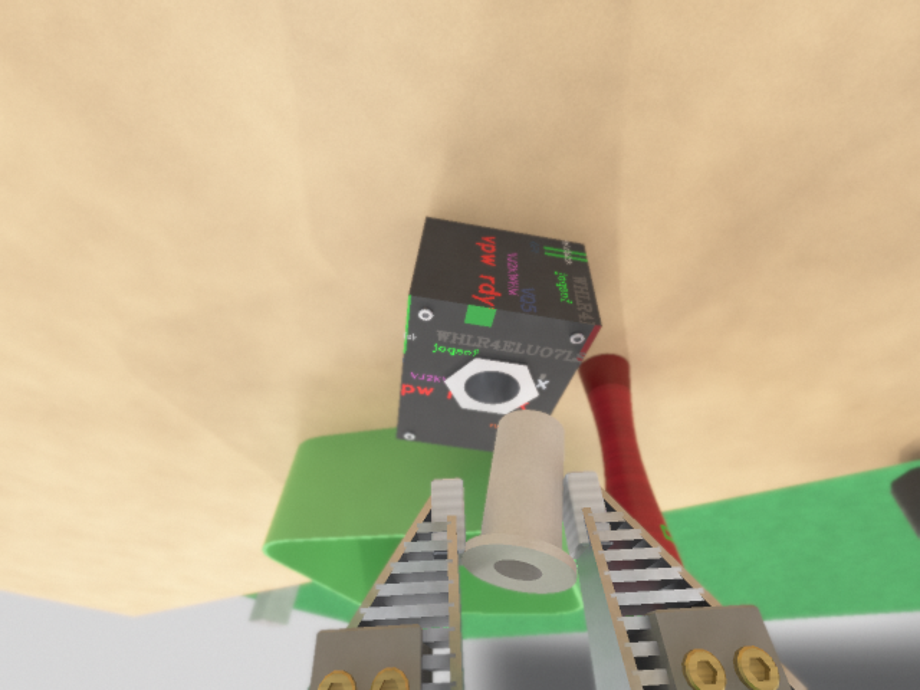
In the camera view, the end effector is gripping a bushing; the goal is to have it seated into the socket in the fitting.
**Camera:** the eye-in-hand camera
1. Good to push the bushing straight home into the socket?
No. Tilt the bushing's back end 7° right and 5° away from the camera, pivoting on its tip. Shift the bushing 11.1 mm left and 21.3 mm away from the camera. Then push it straight in.
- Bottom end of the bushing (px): [530, 431]
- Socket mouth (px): [491, 388]
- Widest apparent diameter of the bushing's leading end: 67 px
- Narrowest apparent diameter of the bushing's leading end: 40 px
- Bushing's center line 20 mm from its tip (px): [523, 504]
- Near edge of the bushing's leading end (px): [532, 410]
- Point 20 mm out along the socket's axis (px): [490, 440]
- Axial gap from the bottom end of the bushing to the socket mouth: 29.5 mm
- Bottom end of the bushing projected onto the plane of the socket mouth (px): [526, 345]
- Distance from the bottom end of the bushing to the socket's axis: 24.0 mm
